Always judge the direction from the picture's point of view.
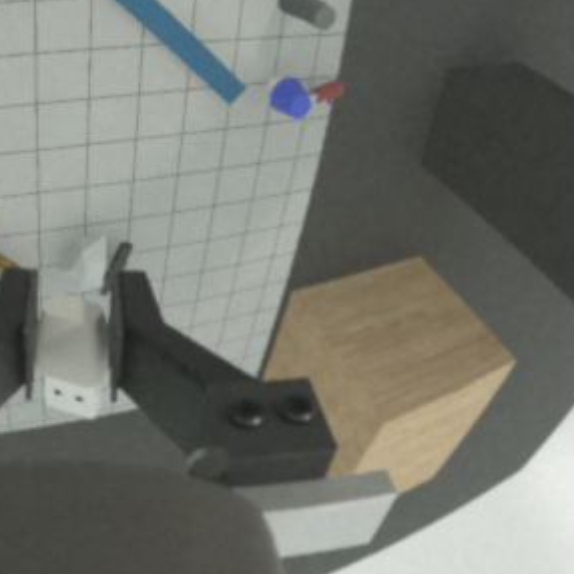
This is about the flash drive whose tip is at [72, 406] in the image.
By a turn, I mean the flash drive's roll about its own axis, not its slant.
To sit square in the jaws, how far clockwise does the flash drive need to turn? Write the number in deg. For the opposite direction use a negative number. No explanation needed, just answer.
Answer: -22
